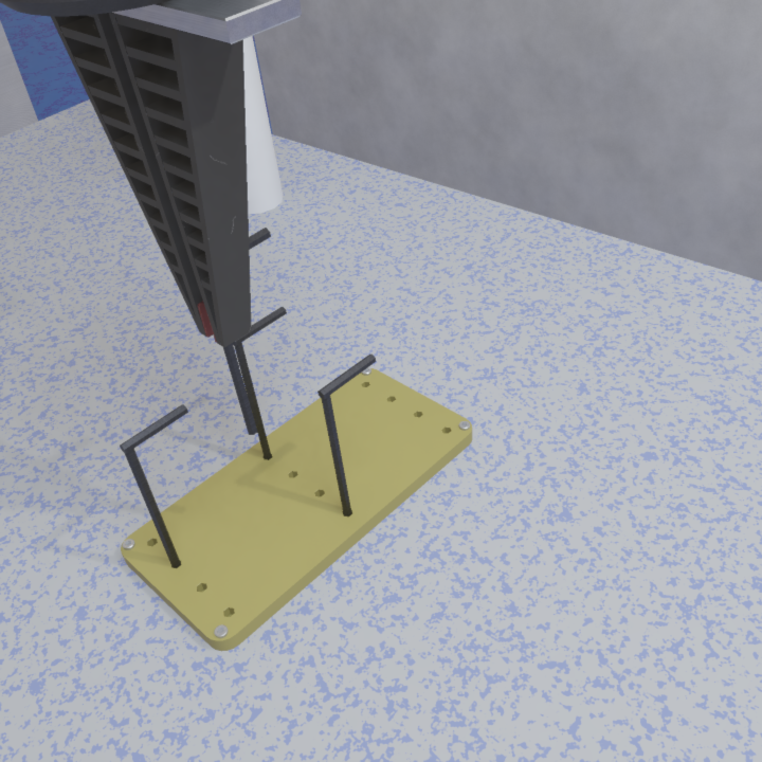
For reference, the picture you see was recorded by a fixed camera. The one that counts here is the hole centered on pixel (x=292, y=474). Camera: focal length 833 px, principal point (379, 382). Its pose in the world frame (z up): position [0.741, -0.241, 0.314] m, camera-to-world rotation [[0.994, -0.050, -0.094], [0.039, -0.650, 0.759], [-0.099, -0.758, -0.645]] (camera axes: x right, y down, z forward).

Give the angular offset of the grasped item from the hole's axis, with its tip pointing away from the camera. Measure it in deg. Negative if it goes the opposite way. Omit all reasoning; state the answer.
1
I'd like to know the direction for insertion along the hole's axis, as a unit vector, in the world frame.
[0.00, 0.00, -1.00]
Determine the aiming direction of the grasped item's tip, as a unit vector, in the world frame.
[0.00, 0.03, -1.00]
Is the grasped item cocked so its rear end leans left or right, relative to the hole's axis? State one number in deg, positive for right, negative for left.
-1
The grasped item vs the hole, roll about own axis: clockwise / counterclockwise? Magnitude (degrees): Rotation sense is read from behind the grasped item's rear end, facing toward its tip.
Hard to tell from this view: somewhere between 7° clockwise and 32° counterclockwise. A closer look or another angle would help.
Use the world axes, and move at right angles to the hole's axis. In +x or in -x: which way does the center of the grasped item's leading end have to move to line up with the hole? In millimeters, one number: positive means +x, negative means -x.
0.9
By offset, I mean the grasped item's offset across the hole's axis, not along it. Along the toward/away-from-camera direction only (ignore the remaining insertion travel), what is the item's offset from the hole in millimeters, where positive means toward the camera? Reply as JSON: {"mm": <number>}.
{"mm": 37.6}
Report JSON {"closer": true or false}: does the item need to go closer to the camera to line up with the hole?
{"closer": false}
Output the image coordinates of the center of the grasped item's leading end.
(252, 432)
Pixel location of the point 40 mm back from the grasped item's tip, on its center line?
(232, 360)
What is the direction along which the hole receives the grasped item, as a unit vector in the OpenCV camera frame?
[0.10, 0.76, 0.64]
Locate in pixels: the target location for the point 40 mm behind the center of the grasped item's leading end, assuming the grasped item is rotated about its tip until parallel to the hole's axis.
(232, 358)
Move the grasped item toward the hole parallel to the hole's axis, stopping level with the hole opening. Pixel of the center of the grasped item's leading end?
(281, 535)
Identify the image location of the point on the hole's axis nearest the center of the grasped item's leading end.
(268, 371)
